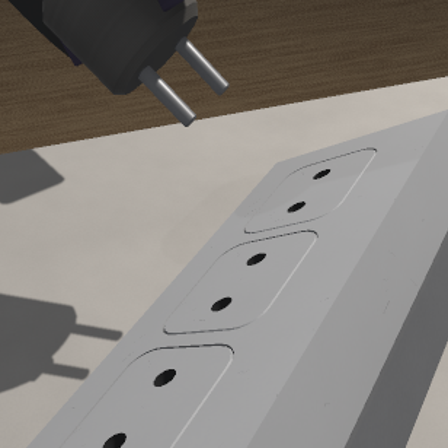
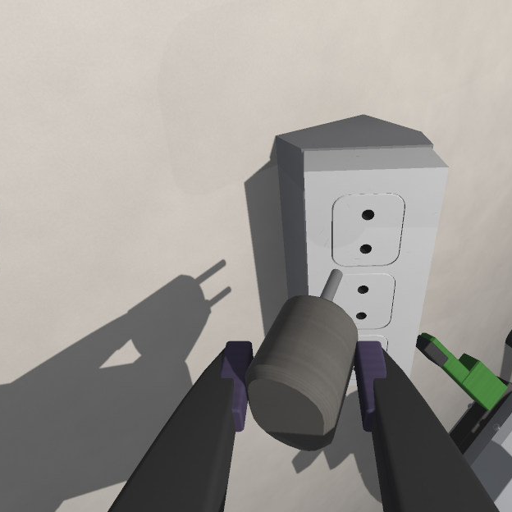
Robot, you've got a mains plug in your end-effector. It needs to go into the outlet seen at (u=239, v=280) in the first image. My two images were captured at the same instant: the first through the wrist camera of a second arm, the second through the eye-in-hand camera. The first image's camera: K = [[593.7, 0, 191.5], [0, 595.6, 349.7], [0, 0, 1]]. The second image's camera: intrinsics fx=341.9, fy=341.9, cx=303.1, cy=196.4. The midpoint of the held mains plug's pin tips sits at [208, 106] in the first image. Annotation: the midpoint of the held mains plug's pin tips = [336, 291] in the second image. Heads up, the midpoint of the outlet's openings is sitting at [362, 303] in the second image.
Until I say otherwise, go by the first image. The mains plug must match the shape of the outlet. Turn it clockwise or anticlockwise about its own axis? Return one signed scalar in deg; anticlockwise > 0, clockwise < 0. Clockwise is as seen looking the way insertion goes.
2
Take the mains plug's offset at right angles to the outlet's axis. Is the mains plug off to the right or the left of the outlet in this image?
The right
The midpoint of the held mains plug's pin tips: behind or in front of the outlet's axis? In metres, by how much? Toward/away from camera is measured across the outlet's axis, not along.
behind, 0.0427 m
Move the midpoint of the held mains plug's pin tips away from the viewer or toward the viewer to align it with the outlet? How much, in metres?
toward, 0.0427 m
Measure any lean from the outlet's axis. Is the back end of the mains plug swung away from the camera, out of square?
Yes
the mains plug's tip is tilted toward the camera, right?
yes
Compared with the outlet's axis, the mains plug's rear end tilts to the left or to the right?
left
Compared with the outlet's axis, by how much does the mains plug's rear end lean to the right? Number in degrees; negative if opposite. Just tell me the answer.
-17
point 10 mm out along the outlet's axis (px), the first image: [221, 247]
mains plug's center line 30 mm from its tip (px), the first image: [131, 23]
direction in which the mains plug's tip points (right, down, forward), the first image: [0.71, 0.67, 0.19]
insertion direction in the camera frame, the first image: [0.47, 0.75, 0.46]
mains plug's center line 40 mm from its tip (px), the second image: [296, 389]
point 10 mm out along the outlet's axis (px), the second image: [365, 318]
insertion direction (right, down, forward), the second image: [0.00, -0.48, 0.88]
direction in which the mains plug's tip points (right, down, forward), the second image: [0.36, -0.48, 0.80]
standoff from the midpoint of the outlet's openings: 0.0332 m
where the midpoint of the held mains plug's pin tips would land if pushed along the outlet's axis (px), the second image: [330, 239]
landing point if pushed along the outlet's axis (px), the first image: [258, 207]
